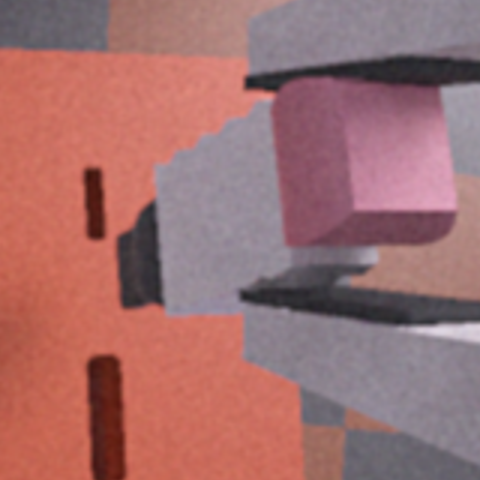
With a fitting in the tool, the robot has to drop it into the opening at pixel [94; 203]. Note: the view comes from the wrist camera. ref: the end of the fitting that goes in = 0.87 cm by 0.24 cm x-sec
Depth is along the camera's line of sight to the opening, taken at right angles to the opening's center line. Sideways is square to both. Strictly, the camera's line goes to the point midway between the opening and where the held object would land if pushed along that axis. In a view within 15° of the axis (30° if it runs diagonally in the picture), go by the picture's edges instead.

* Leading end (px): (126, 272)
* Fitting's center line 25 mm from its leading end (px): (226, 227)
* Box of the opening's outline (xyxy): [82, 166, 107, 240]
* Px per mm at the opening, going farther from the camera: 7.8
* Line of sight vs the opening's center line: 23 deg
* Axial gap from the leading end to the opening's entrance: 0.0089 m
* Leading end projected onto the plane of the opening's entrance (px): (99, 283)
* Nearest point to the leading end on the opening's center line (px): (121, 188)
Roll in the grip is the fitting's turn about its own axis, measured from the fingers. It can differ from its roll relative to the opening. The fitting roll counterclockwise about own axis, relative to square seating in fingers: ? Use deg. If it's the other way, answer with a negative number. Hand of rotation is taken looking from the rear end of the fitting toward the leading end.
0
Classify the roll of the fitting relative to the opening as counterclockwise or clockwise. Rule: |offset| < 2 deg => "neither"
neither
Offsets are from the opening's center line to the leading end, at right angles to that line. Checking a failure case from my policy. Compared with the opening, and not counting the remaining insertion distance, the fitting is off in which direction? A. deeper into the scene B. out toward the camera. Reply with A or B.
B
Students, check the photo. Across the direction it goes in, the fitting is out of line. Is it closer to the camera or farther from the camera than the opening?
Closer
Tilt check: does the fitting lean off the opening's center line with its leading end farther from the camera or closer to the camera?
Closer
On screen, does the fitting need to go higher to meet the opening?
Yes
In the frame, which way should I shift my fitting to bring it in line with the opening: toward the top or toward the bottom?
top
